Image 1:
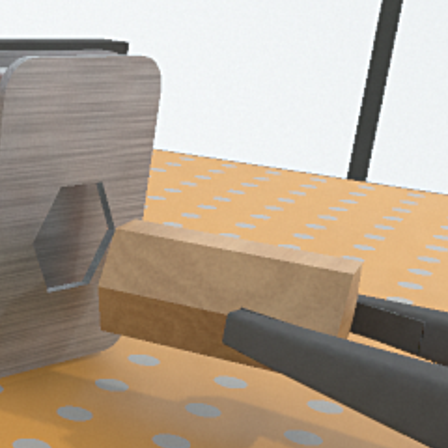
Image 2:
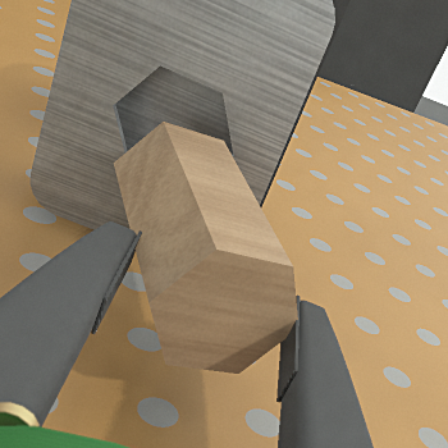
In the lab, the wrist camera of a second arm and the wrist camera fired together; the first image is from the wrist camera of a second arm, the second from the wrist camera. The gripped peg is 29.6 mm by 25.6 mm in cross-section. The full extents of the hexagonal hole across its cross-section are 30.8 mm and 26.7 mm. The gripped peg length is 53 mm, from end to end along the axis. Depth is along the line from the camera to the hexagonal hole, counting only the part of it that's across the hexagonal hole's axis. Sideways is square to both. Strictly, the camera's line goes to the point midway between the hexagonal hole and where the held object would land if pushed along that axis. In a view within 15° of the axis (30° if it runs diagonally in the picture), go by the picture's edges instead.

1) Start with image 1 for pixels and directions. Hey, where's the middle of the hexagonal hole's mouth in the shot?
(75, 236)
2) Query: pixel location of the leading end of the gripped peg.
(117, 274)
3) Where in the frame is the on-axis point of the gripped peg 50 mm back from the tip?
(332, 319)
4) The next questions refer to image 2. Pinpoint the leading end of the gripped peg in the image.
(175, 180)
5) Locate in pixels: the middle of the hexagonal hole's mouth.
(174, 131)
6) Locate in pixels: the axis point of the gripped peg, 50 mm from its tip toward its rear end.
(224, 306)
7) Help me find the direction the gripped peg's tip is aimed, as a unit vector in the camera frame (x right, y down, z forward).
[-0.32, -0.60, 0.73]
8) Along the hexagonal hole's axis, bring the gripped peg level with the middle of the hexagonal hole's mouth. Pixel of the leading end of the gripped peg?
(182, 165)
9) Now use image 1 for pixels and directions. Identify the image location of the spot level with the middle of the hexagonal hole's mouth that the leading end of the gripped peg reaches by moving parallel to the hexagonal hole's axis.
(84, 262)
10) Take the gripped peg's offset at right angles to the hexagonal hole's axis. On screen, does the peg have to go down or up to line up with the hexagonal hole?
Up
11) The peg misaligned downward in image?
Yes
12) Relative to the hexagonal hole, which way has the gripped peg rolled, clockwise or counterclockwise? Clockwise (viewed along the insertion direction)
clockwise
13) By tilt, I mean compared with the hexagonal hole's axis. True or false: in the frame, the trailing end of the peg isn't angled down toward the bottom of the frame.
True
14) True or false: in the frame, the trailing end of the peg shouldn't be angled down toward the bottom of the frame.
False
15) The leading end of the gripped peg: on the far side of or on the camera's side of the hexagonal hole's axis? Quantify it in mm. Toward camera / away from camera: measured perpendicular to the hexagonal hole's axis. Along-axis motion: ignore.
far side, 6.7 mm
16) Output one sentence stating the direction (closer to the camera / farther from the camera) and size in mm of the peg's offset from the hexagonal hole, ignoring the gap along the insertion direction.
The peg is 6.7 mm farther from the camera.
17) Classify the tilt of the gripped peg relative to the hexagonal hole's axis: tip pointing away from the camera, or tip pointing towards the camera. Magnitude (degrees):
towards, 20.1 degrees
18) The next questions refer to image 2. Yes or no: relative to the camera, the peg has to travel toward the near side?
Yes
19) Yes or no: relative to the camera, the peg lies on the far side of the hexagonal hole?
Yes
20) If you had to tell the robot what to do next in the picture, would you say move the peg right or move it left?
I'd say move it left.
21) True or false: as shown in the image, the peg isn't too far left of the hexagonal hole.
True
